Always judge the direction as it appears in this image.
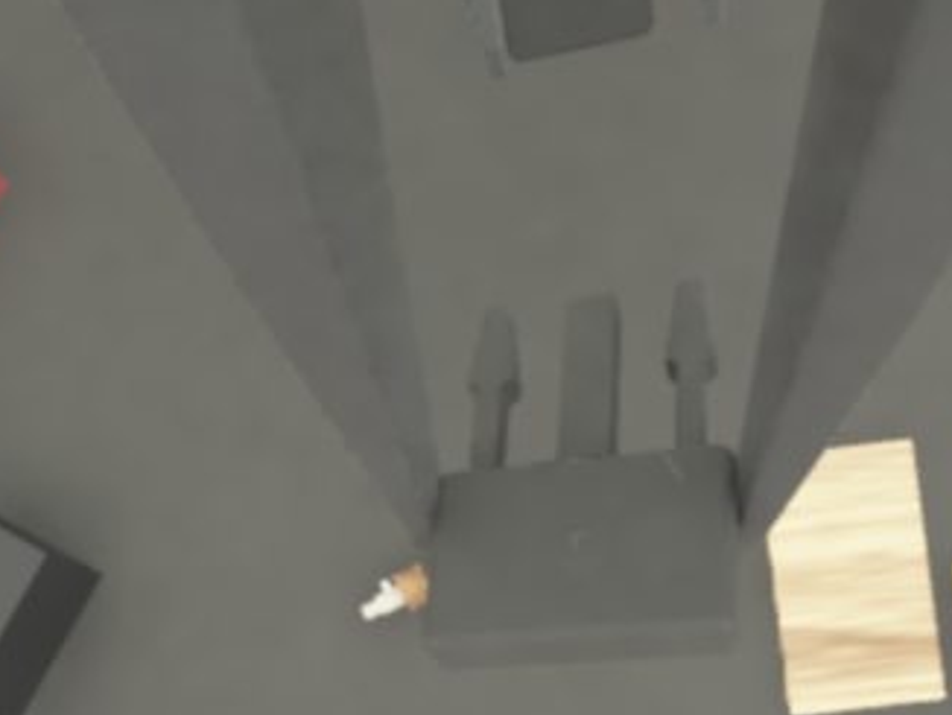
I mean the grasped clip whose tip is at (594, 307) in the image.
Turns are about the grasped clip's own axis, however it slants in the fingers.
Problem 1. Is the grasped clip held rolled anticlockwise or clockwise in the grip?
Anticlockwise
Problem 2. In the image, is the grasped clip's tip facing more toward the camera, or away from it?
Away
